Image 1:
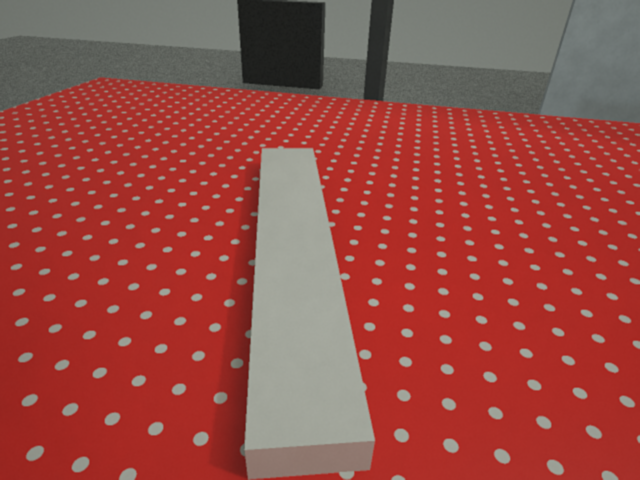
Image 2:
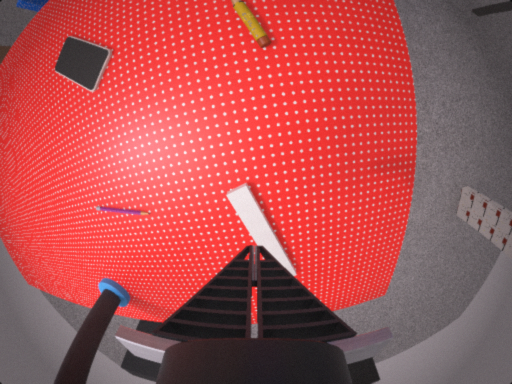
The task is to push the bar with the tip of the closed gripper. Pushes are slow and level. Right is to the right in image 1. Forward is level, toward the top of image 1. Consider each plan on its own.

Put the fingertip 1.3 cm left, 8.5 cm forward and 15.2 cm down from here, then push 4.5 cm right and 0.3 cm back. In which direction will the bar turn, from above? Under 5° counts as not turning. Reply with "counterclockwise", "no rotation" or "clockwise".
counterclockwise

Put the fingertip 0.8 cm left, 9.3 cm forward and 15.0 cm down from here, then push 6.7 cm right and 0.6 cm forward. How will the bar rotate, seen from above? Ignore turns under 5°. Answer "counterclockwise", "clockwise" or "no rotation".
counterclockwise

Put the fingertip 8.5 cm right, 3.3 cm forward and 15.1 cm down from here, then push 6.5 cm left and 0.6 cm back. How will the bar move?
It slides, and turns clockwise by about 15° (seen from above).

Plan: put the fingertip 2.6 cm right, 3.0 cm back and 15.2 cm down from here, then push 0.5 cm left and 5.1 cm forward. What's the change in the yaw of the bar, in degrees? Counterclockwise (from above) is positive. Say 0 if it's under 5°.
0

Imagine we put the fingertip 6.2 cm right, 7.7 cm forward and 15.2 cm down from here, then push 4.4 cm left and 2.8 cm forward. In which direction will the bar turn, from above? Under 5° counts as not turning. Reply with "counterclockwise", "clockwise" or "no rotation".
no rotation
